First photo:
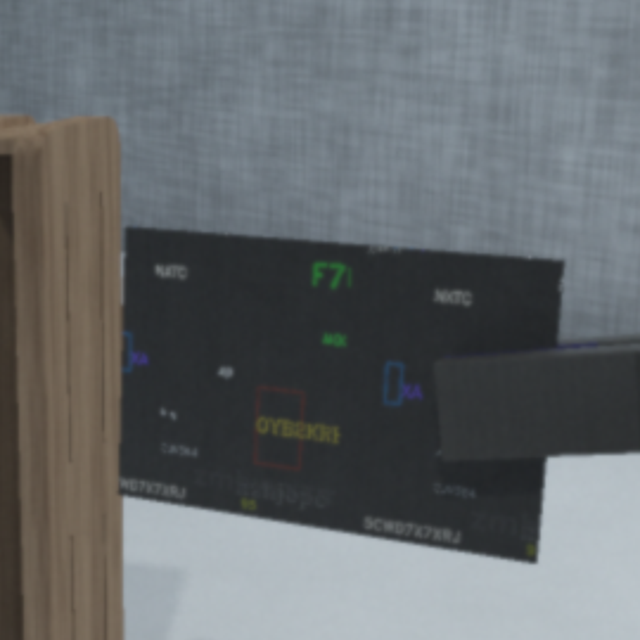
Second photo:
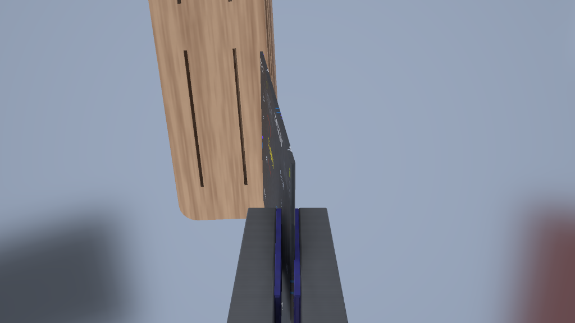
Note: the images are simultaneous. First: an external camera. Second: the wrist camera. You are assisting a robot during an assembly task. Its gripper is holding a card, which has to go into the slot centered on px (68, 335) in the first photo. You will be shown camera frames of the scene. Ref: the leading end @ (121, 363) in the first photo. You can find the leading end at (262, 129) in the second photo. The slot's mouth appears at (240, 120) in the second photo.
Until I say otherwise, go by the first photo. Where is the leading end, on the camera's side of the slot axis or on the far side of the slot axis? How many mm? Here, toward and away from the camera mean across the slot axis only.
camera's side, 8.3 mm

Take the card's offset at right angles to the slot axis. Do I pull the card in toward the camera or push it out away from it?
Push it out away from the camera, 8.3 mm.

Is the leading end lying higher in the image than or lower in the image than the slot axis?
lower

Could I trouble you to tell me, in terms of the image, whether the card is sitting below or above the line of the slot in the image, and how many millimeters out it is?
Below, 4.7 mm

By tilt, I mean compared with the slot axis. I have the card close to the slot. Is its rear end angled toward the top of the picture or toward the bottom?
Bottom

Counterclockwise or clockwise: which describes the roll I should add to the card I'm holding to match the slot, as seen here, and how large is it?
Counterclockwise, 2.5°.

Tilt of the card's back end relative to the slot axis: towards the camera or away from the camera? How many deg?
towards, 6.1°

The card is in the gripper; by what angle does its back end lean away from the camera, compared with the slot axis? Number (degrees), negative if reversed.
-6.1
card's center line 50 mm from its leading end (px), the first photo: (357, 392)
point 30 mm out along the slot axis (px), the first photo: (205, 345)
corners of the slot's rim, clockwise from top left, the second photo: (232, 51), (236, 51), (247, 182), (244, 182)
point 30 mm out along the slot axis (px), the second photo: (233, 155)
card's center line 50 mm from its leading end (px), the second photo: (276, 199)
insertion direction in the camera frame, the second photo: [0.00, -0.44, 0.90]
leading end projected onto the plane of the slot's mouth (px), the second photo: (264, 112)
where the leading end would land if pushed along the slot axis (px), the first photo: (49, 357)
